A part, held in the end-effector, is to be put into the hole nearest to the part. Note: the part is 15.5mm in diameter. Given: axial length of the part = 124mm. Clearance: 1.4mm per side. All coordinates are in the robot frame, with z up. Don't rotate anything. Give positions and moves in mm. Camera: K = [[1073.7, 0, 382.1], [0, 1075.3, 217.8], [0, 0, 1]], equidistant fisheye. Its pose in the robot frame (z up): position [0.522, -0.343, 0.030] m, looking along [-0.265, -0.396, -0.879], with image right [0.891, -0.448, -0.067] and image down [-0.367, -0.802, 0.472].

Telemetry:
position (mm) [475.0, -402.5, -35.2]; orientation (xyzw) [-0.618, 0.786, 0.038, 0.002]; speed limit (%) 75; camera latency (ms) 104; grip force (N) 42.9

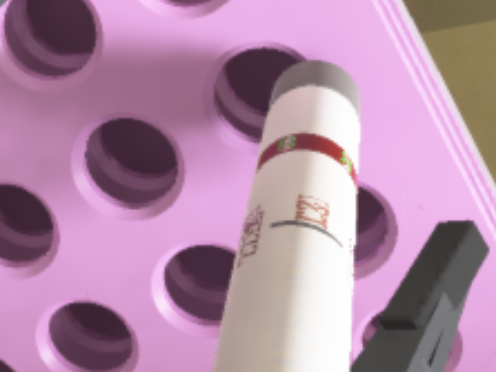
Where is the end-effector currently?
[475.0, -402.5, -35.2]
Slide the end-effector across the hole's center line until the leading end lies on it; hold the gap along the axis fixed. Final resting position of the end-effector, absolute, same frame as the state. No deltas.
[466.4, -398.6, -34.6]
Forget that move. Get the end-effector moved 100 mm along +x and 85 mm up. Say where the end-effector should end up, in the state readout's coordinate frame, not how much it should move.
[575.0, -402.5, 49.8]
